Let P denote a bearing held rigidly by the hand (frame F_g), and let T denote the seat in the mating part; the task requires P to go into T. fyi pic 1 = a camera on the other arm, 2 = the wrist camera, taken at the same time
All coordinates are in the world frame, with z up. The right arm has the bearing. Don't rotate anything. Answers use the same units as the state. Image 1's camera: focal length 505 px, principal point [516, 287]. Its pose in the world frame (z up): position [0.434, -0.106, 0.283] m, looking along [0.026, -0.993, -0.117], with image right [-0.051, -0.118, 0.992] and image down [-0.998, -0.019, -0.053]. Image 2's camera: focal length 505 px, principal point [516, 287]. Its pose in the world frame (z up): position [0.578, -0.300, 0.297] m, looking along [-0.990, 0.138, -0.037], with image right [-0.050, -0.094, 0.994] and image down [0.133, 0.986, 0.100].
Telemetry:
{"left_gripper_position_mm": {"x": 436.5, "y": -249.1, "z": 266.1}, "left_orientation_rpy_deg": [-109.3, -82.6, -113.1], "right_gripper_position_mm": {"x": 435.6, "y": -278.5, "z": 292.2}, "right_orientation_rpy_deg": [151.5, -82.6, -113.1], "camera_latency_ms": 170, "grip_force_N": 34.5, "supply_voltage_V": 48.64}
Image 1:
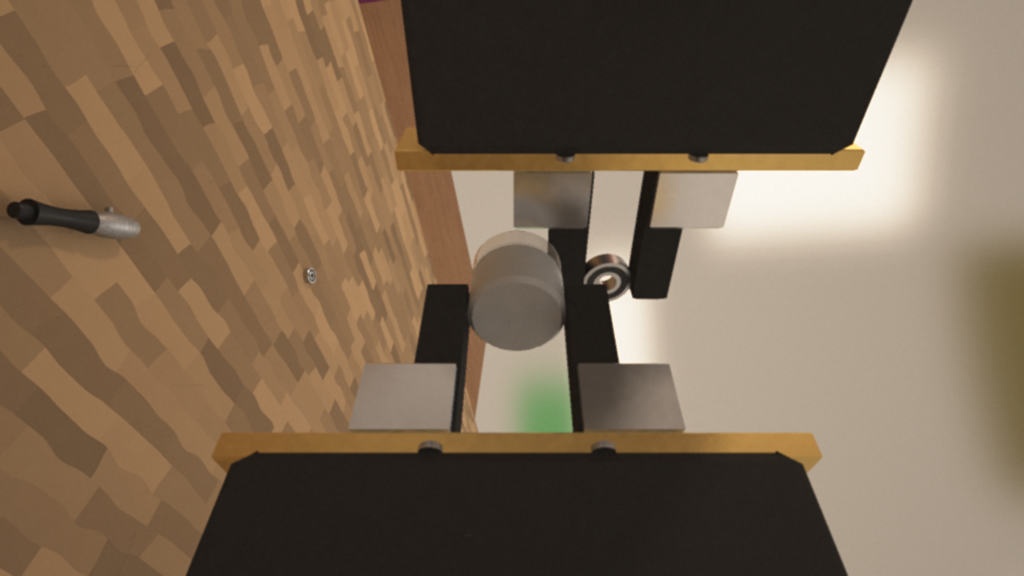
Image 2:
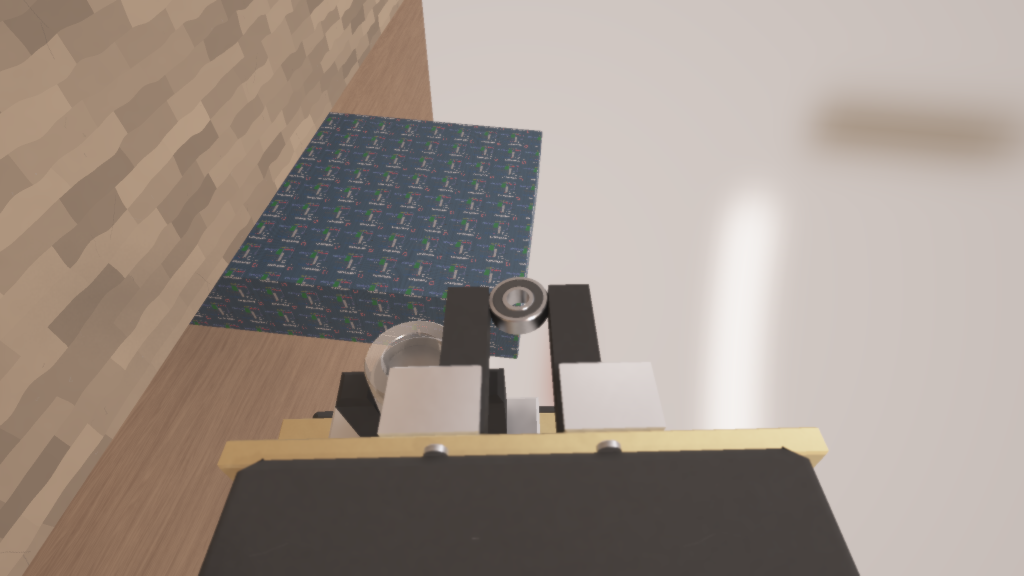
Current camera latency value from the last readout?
170 ms
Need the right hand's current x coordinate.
435.6 mm
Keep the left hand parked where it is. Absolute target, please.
{"x": 436.5, "y": -249.1, "z": 266.1}
